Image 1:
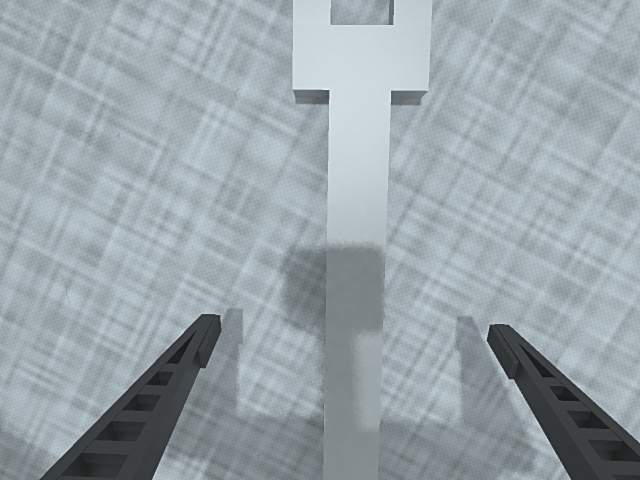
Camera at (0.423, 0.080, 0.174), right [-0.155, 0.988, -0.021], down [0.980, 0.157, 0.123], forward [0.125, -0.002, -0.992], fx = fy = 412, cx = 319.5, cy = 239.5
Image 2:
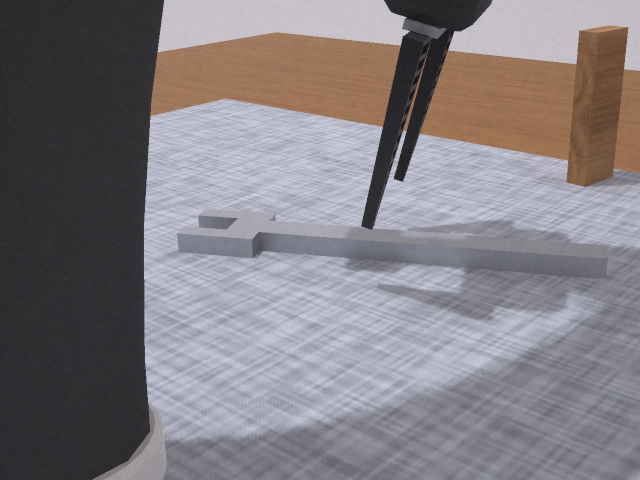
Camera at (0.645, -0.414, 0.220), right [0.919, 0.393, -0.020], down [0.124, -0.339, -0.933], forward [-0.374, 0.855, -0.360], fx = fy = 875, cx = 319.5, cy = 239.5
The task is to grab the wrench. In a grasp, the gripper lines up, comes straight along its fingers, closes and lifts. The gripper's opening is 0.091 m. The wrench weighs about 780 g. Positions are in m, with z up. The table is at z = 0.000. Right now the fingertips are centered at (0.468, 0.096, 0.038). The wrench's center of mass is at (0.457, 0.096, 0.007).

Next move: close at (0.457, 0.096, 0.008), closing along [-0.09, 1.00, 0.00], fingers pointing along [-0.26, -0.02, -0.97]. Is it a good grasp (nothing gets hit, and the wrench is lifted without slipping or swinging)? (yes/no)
yes
